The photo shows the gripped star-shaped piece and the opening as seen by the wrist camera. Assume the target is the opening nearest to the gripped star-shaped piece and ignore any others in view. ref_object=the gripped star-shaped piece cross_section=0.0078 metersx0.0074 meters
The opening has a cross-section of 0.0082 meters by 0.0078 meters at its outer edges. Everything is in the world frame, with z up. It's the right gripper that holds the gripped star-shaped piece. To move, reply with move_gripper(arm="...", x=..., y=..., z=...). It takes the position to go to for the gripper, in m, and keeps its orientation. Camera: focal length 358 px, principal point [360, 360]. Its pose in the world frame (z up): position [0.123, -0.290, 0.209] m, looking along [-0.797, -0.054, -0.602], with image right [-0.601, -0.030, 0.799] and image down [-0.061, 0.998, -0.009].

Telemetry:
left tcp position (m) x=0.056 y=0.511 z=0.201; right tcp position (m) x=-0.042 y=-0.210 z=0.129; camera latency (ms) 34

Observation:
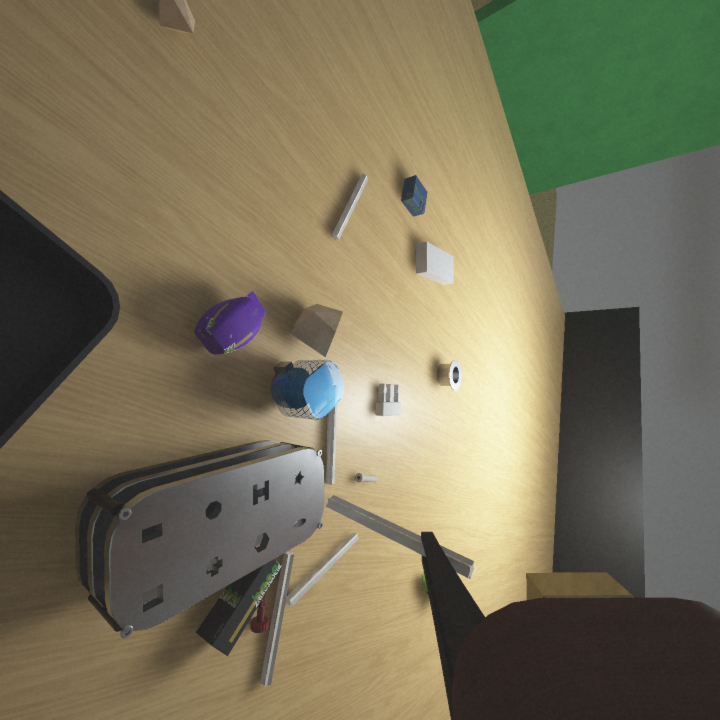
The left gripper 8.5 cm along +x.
move_gripper(arm="left", x=0.141, y=0.511, z=0.201)
